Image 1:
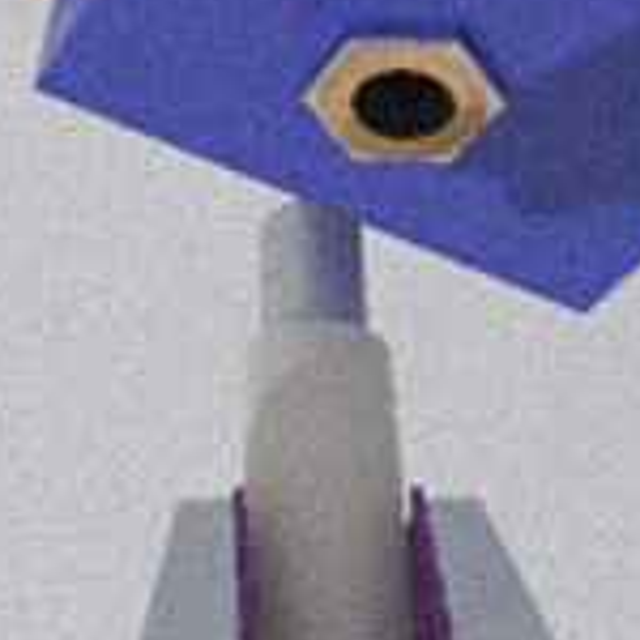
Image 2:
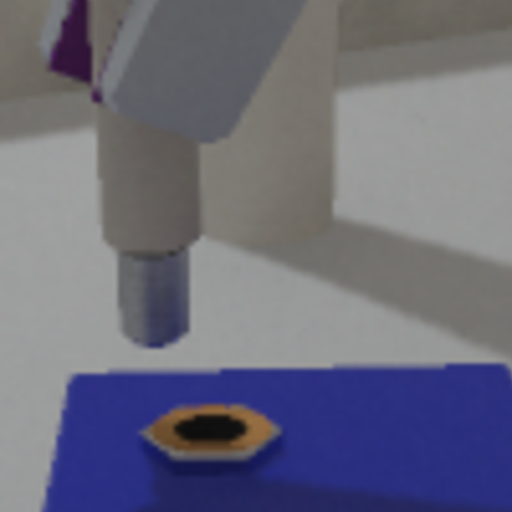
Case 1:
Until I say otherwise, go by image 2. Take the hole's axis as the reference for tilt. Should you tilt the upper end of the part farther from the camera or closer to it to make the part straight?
farther
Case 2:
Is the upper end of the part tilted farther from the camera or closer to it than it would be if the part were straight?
closer
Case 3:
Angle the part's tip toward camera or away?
toward
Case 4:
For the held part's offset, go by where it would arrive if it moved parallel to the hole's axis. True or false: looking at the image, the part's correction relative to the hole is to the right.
True
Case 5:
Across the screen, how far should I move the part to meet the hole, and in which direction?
6.6 mm to the right
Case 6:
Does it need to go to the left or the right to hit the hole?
right
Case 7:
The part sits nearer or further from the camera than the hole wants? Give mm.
Further, 5.1 mm.
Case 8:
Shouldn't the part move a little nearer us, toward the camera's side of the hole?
Yes
